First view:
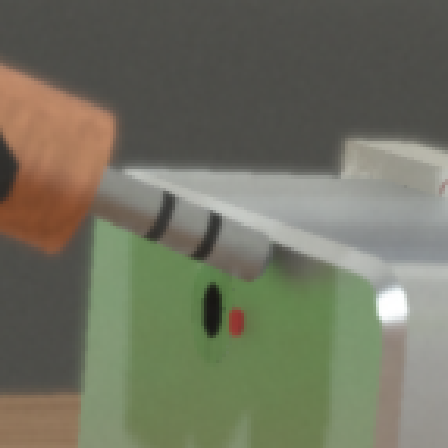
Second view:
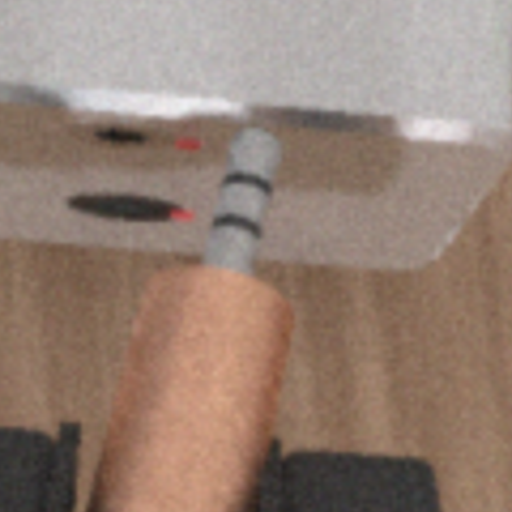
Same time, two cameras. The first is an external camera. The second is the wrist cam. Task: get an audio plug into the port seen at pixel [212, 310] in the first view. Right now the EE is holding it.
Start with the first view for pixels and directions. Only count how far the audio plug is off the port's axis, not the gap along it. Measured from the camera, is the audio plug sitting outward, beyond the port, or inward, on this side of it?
Inward
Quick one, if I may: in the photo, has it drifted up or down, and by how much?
Up, 3.5 mm
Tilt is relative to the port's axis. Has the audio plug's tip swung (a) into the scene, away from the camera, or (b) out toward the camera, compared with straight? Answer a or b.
b
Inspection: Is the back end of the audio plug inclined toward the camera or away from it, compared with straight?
The back end is inclined 5° away from the camera.
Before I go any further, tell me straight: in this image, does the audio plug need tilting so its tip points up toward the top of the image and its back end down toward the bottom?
Yes
